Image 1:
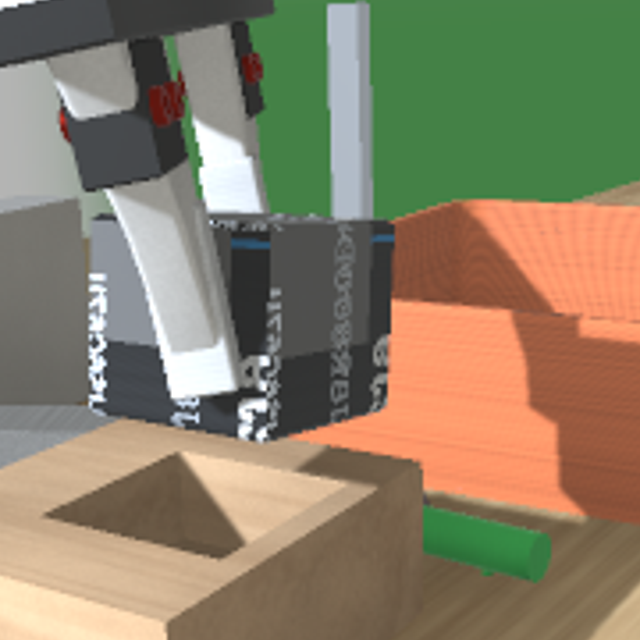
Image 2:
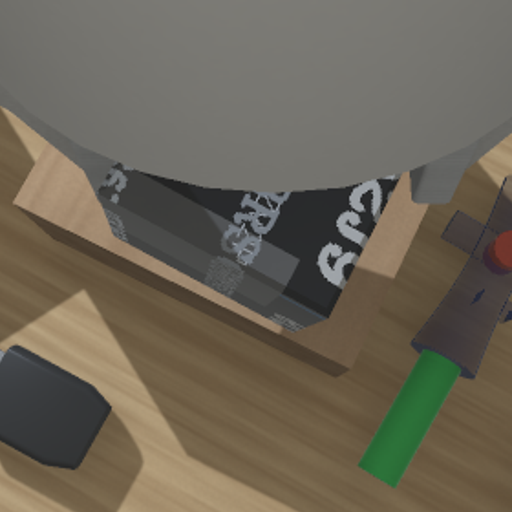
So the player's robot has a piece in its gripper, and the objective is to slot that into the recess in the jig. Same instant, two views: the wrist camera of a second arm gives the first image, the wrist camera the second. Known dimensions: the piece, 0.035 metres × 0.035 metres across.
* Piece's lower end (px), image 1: (241, 412)
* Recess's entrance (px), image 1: (197, 499)
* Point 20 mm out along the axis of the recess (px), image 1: (190, 385)
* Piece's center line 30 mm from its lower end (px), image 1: (245, 230)
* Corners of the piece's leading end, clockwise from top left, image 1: (99, 413), (223, 388), (379, 411), (264, 443)
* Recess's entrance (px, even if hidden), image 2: (246, 181)
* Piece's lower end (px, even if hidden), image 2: (250, 199)
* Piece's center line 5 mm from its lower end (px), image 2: (253, 192)
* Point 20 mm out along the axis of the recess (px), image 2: (244, 145)
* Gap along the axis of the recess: 15.0 mm
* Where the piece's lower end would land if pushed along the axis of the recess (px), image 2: (251, 221)
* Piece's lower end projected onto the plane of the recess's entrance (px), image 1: (245, 497)

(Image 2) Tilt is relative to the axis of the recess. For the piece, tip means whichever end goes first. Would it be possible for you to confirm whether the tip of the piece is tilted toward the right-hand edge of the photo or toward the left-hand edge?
It is tilted toward the left-hand edge.

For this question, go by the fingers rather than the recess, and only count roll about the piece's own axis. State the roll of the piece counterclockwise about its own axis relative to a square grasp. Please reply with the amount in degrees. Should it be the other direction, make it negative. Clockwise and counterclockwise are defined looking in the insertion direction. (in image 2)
-28

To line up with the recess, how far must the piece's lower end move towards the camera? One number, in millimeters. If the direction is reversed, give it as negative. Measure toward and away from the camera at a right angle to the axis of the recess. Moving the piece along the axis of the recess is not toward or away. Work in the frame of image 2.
-8.1

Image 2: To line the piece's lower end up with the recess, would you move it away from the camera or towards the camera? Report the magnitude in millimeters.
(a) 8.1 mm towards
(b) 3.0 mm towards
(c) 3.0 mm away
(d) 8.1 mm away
d

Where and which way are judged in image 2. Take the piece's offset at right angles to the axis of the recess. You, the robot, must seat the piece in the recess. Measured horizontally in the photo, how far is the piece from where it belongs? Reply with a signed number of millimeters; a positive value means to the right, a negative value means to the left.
+0.6 mm

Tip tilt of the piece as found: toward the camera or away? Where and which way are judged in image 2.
As found, the tip is tilted 3° away from the camera.

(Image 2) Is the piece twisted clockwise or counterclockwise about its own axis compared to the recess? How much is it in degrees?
Clockwise, 1 deg

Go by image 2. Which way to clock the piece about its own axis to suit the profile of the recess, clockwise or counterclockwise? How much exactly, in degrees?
Counterclockwise, 1 deg

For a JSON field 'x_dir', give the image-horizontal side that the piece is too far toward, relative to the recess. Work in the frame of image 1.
right

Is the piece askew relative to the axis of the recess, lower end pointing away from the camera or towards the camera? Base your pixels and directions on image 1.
Towards

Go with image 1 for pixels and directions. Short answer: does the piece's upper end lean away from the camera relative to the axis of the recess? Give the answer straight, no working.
Yes
